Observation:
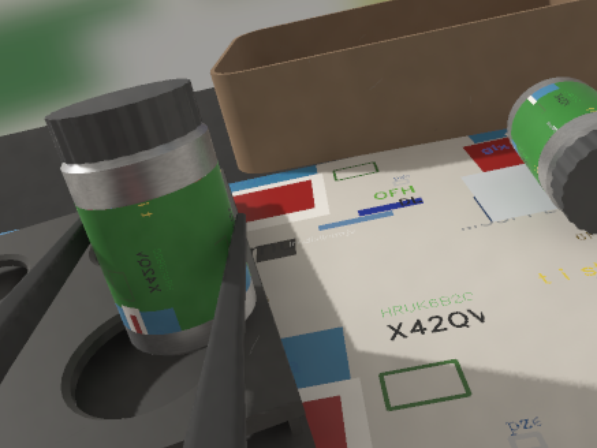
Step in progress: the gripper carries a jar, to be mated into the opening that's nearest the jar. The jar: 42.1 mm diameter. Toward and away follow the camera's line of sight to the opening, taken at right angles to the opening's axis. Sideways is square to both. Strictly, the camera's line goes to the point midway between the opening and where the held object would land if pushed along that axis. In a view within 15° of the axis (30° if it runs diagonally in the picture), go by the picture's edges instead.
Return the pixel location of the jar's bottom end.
[195, 317]
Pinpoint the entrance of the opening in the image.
[148, 348]
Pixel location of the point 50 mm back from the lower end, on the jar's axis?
[146, 176]
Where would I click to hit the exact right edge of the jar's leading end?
[248, 294]
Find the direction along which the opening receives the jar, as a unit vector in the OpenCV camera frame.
[0.21, 0.86, 0.47]
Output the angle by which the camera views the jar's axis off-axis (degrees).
60 deg
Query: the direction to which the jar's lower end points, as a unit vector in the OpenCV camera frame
[0.21, 0.90, 0.38]
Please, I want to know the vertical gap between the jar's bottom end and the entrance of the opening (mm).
2.0 mm
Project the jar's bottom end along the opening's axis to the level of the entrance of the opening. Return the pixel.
[197, 322]
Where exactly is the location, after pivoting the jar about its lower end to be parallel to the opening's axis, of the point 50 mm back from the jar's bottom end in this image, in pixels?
[141, 182]
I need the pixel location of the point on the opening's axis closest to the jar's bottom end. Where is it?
[145, 343]
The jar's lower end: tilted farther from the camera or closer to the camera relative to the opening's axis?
Closer
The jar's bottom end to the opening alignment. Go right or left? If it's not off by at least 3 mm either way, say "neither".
Left
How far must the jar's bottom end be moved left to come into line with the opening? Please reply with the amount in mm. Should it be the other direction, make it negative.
+17.2
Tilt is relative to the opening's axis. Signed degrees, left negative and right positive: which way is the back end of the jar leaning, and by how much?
+3°
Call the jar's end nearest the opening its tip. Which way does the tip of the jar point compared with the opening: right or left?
Left
